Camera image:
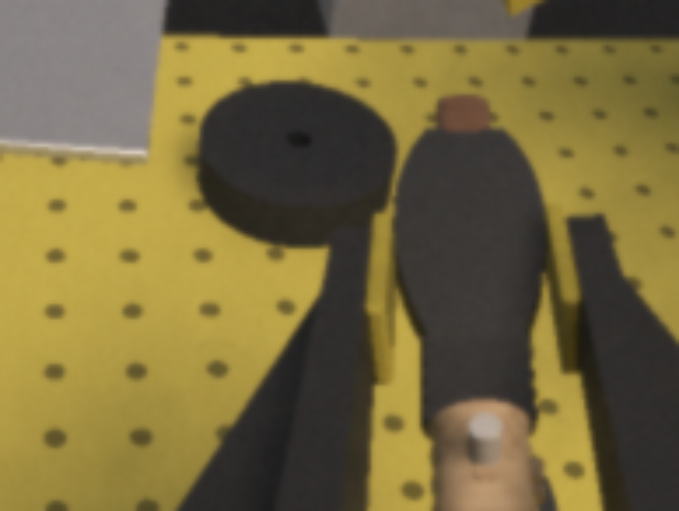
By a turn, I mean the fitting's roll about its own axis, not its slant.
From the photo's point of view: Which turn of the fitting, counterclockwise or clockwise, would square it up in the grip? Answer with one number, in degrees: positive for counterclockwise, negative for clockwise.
3
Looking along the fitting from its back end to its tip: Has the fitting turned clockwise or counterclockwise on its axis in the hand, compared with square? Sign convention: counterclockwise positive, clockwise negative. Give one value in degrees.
-3
